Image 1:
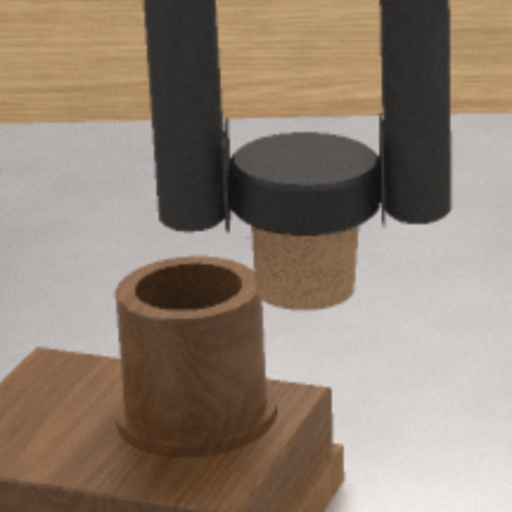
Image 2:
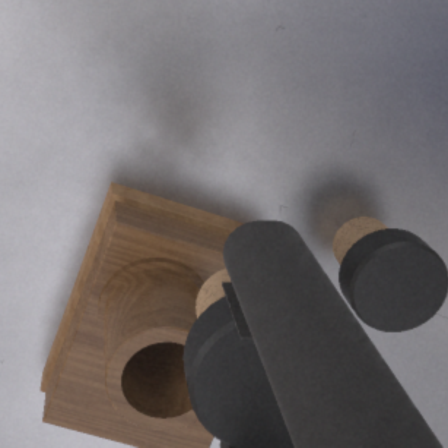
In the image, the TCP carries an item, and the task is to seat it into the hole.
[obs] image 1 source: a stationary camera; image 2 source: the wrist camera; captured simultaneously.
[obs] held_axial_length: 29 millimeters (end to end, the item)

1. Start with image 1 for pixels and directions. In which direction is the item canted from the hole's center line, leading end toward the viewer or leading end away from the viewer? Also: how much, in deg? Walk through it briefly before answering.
Leading end at [305, 289]
20 mm back along its center line: [305, 200]
If it were straight, that would be at [301, 200]
The difference has a component of 0.6 px away from the viewer
At about 2.02 px/mm, that's 0.6 / 2.02 = 0.3 mm
Its rear end leans asin(0.3 / 20) = 1° that way, so its leading end points toward the viewer
Final answer: 1° toward
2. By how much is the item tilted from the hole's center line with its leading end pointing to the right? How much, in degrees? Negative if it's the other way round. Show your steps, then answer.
Leading end at [305, 289]
20 mm back along its center line: [305, 200]
If it were straight, that would be at [301, 200]
The difference has a component of 4.0 px to the right
At about 5.0 px/mm, that's 4.0 / 5.0 = 0.8 mm
Its rear end leans asin(0.8 / 20) = 2° that way, so its leading end points to the left
Final answer: -2
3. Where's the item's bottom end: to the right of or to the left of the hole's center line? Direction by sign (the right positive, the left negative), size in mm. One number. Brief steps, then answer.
Leading end at [305, 289], hole at [188, 286]
Gap along the axis ≈ 6.8 mm
Pushed straight in, it lands at [306, 318]
Its miss has a component of 115.8 px to the right
Scale that way ≈ 4.84 px/mm
Offset = 115.8 / 4.84 = 23.9 mm
Final answer: 23.9
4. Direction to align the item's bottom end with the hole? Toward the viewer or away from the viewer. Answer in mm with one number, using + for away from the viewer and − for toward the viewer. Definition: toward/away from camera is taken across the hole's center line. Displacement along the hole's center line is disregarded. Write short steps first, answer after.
Image 1: leading end at [305, 289], hole at [188, 286]
Image 2: leading end at [238, 305], hole at [165, 380]
Let g be the gap along the axis, d the offset away from image 1's camera, and s the offset to the right in image 1
s ≈ 23.9 mm
In image 1 it looks -2.3 mm out along the axis: 0.9 g + 0.44 d - 0.01 s = -2.3
In image 2 it looks 19.6 mm across the axis (right is positive): -1.0 d + 0.06 s = 19.6
Solving: g = 6.6 mm, d = -18.2 mm
Final answer: 18.2
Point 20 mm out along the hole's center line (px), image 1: [183, 201]
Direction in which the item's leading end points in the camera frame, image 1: [-0.06, 0.93, 0.37]
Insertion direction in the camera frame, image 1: [-0.02, 0.92, 0.39]
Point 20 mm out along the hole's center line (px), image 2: [174, 441]
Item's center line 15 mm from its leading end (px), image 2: [252, 343]
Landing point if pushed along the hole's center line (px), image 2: [232, 290]
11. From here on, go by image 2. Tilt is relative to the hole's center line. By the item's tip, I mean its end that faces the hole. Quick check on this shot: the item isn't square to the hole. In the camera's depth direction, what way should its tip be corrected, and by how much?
Toward the camera, 2°
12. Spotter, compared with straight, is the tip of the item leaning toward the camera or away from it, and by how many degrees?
Away from the camera, 2°
